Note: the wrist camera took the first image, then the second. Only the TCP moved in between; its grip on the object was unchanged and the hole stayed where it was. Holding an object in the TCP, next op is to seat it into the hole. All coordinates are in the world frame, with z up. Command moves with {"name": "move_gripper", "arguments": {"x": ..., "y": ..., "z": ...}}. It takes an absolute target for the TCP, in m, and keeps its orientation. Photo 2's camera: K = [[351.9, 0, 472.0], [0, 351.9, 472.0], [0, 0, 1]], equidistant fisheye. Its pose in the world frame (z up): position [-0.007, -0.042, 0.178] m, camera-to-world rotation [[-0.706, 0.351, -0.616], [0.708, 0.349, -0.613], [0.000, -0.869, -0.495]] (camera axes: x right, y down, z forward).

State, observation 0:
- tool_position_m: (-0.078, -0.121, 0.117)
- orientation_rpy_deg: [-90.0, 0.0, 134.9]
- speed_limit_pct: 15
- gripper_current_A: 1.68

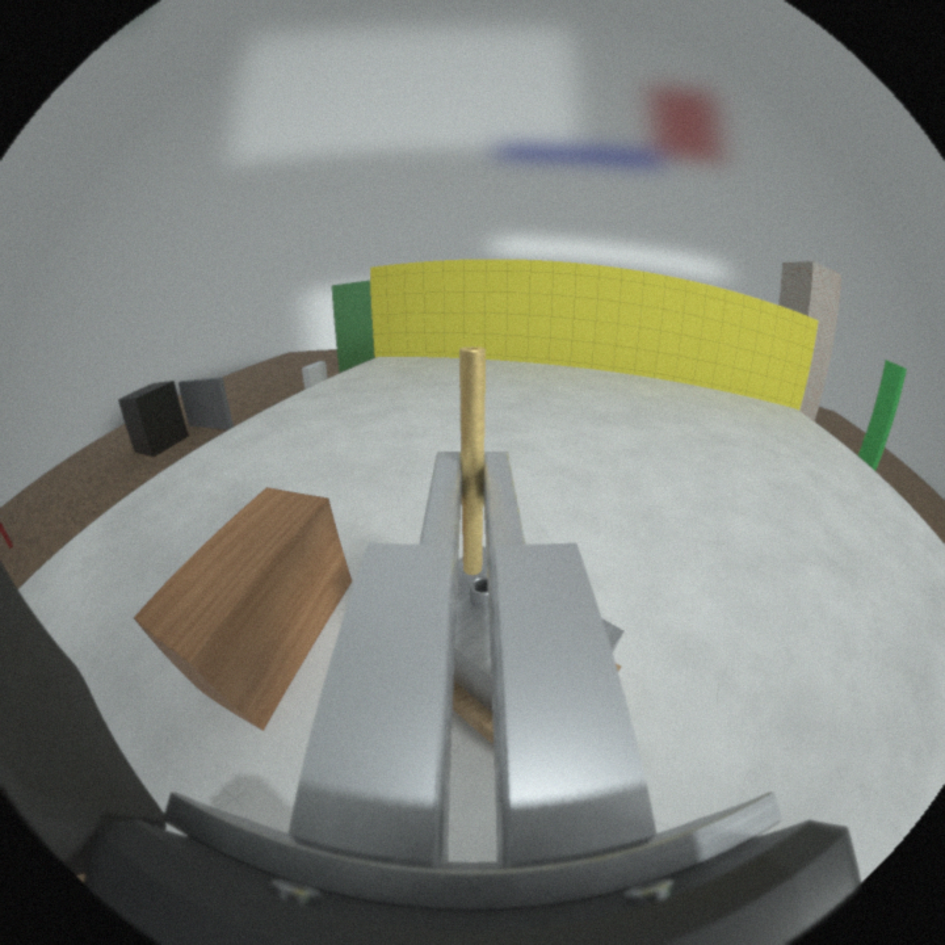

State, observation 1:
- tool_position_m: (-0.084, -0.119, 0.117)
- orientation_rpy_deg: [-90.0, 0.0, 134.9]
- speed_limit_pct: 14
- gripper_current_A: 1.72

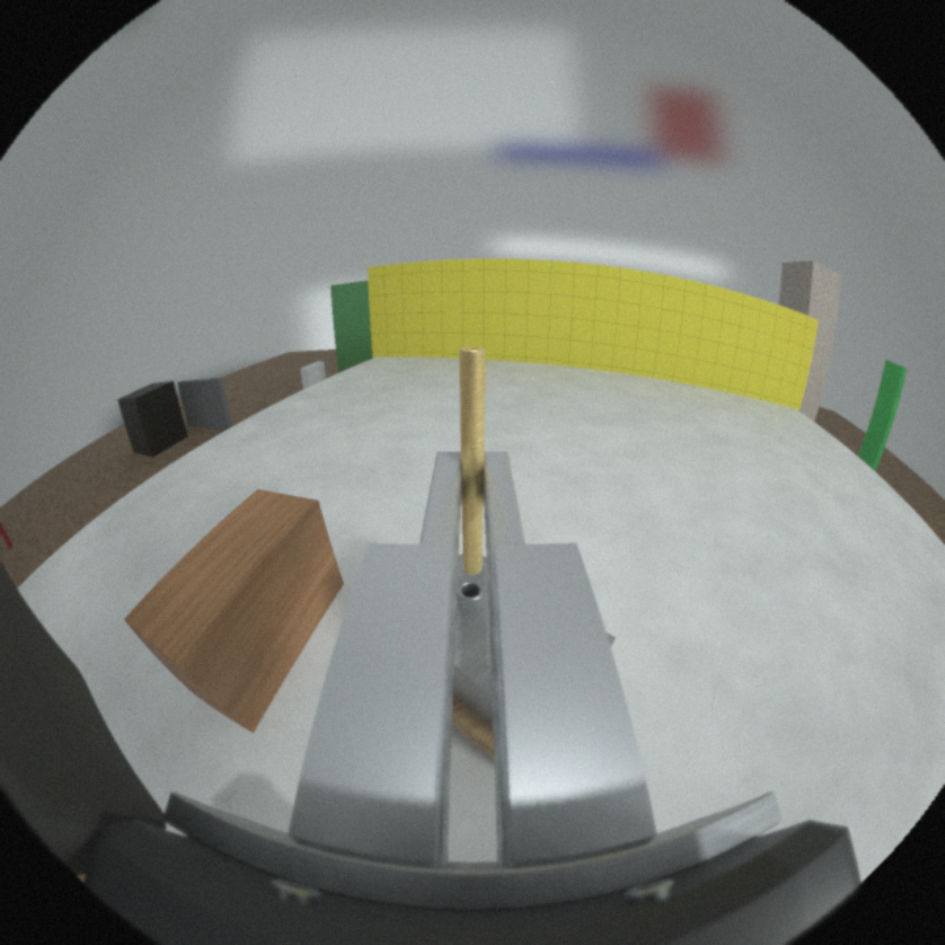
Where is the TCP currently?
(-0.084, -0.119, 0.117)
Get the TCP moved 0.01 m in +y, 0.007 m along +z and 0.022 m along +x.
{"name": "move_gripper", "arguments": {"x": -0.062, "y": -0.109, "z": 0.124}}
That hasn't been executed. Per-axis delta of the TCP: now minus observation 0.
(-0.006, 0.002, 0.000)
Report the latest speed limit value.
14%
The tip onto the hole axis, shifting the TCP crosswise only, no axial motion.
{"name": "move_gripper", "arguments": {"x": -0.083, "y": -0.120, "z": 0.117}}
